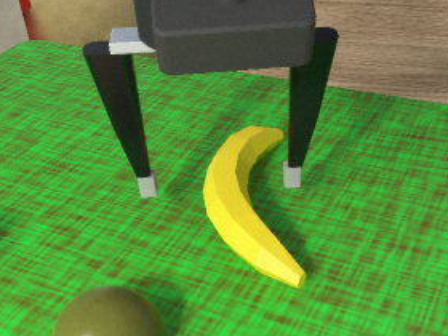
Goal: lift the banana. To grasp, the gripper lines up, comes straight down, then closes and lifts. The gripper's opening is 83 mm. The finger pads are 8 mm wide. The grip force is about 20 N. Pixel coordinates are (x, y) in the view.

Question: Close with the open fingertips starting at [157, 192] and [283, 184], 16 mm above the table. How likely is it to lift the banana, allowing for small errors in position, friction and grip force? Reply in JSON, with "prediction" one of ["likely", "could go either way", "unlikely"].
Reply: {"prediction": "could go either way"}
